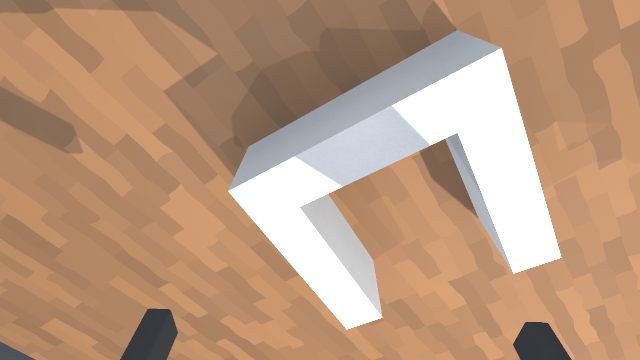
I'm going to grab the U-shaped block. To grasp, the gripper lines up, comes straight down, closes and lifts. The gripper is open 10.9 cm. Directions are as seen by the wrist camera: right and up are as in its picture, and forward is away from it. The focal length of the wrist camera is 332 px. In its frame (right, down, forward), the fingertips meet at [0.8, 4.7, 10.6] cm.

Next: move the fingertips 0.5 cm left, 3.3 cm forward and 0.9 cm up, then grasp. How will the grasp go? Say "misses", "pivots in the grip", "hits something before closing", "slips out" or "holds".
holds

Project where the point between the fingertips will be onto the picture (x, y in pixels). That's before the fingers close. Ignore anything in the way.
[328, 269]

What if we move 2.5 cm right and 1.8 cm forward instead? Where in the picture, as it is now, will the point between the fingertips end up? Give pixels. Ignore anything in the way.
[409, 305]

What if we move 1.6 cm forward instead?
[343, 308]

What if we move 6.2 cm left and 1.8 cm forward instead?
[176, 306]

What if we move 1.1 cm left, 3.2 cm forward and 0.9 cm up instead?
[314, 272]
